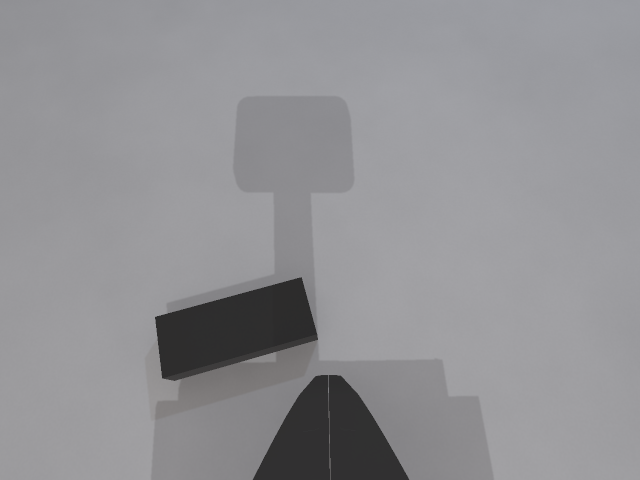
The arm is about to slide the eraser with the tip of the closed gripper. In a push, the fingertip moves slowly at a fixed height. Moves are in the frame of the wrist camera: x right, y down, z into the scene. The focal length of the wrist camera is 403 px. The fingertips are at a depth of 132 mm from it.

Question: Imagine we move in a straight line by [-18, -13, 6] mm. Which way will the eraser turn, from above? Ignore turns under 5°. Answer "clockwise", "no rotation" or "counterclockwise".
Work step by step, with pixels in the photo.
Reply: The push goes from [328, 378] to [275, 334].
In the photo, it goes mostly left.
The center of mass is at [238, 328].
The push's line passes above the center of mass.
Pushing left, above the center of mass, turns it counterclockwise.
Answer: counterclockwise
